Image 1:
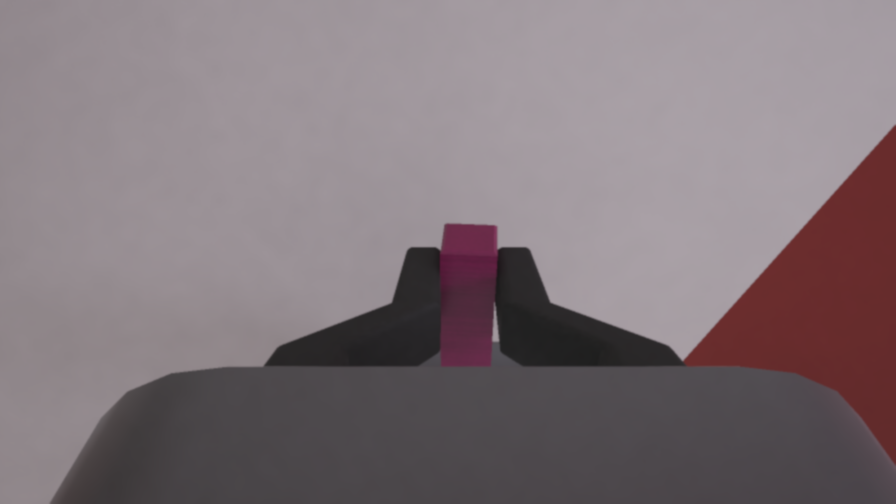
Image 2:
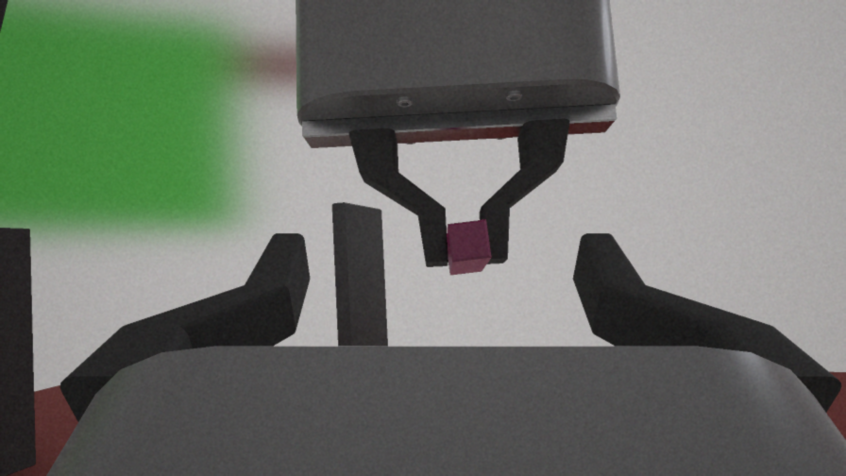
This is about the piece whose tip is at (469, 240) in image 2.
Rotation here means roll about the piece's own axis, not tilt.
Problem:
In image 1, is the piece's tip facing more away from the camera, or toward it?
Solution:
away
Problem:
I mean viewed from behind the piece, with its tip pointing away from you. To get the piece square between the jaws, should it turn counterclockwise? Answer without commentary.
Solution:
yes
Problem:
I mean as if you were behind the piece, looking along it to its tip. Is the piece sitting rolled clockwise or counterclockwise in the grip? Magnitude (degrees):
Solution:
clockwise, 4°
